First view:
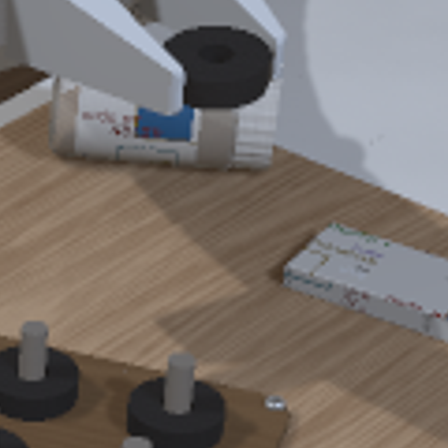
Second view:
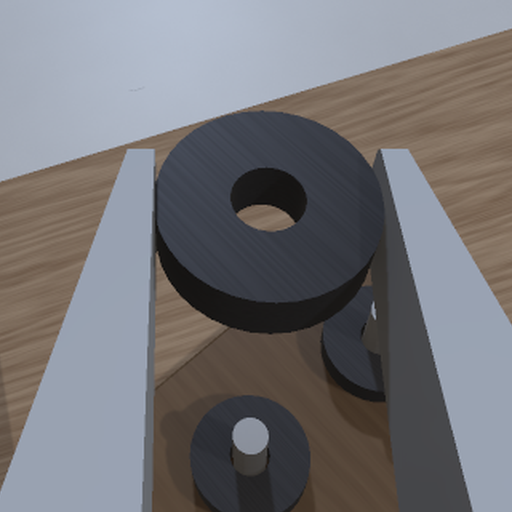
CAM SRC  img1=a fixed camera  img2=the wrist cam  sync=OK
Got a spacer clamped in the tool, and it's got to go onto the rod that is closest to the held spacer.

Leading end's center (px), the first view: [213, 82]
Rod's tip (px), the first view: [182, 359]
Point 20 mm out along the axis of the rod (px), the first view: [189, 299]
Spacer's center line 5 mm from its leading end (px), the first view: [215, 65]
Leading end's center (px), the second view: [263, 234]
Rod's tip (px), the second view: [250, 435]
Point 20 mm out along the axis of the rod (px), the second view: [251, 406]
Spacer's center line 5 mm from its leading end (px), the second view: [266, 213]
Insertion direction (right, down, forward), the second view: [0.06, 0.58, 0.81]
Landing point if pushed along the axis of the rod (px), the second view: [254, 431]
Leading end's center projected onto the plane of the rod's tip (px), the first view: [181, 362]
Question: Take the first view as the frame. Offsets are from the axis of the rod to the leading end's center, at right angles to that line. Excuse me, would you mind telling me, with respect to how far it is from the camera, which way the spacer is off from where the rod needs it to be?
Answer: Too near the camera
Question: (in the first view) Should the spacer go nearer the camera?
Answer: No
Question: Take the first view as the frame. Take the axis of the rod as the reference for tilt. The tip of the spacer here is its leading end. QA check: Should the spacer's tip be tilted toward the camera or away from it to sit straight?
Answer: The tip should be tilted 4° toward the camera.
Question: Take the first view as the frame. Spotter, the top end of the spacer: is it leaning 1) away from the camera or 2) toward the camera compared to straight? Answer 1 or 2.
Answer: 2
